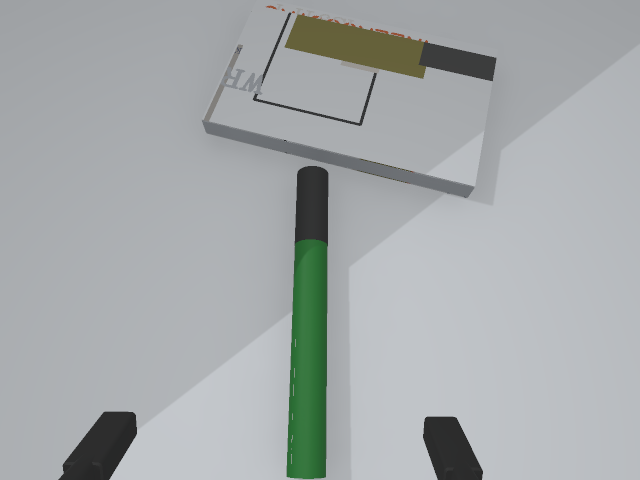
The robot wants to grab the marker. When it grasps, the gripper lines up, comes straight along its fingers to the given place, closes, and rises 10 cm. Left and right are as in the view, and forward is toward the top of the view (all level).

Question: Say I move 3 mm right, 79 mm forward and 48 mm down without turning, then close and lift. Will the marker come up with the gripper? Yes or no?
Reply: Yes

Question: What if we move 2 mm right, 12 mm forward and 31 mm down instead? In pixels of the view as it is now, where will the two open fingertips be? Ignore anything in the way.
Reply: [174, 391] and [407, 395]

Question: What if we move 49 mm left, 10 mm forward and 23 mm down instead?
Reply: [31, 393] and [275, 397]

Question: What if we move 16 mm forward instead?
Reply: [144, 372] and [419, 376]
